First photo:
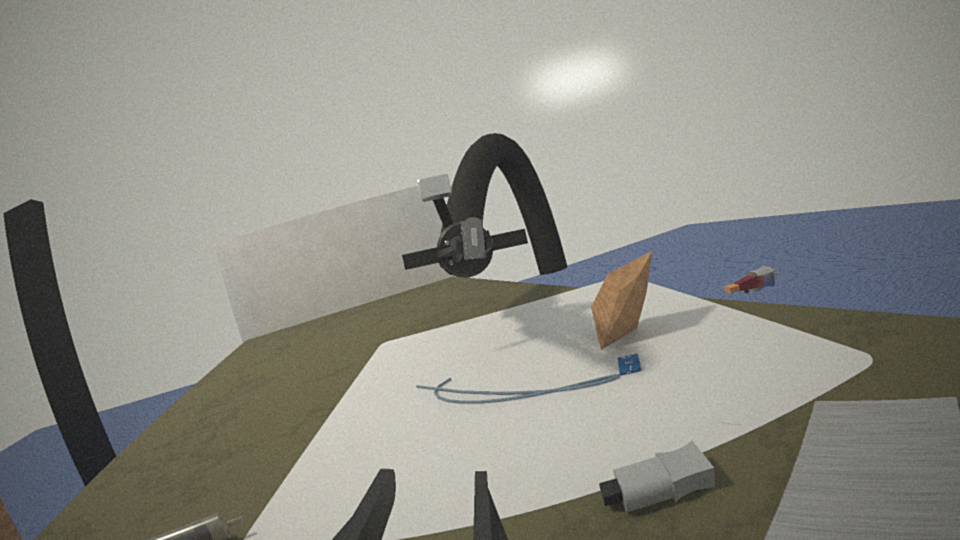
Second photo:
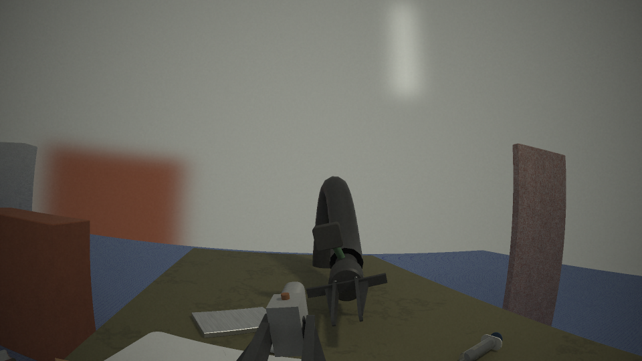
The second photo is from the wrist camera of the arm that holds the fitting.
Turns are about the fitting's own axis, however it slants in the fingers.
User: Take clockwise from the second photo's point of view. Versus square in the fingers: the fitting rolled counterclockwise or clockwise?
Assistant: counterclockwise
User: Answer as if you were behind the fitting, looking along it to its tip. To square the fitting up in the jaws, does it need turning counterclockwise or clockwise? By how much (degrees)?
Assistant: clockwise, 6.5°
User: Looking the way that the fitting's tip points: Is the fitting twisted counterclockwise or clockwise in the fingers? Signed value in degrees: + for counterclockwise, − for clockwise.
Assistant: 6.5
